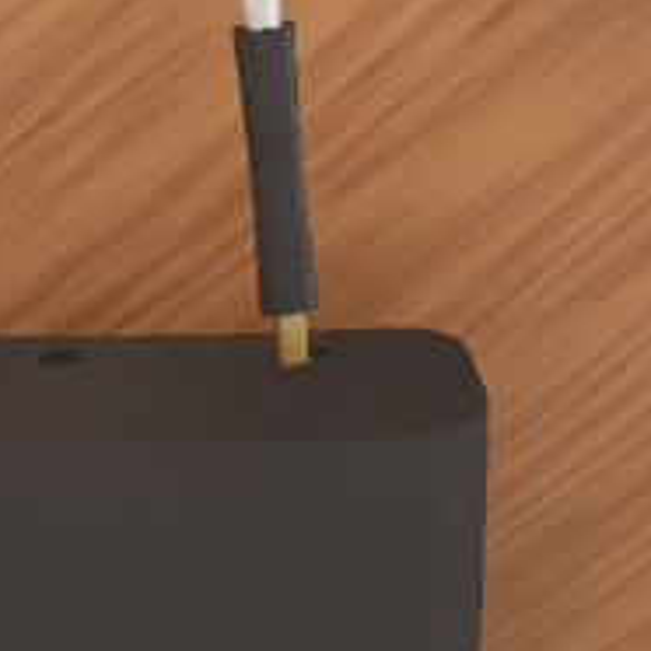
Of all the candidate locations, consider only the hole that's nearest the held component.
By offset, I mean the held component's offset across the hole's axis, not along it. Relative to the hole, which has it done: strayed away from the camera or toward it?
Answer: toward
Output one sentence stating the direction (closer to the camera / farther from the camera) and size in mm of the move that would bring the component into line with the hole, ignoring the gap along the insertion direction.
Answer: Move it 9.7 mm farther from the camera.
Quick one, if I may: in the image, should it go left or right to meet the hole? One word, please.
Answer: right
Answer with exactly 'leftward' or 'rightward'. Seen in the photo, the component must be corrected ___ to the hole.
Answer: rightward
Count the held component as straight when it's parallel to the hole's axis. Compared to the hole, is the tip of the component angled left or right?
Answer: Right.
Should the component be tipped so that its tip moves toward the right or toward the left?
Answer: Its tip should move toward the left.
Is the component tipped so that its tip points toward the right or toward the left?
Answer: Its tip points toward the right.
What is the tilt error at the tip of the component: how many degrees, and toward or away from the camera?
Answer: 4.2° away from the camera
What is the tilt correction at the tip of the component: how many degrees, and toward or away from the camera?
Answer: 4.2° toward the camera
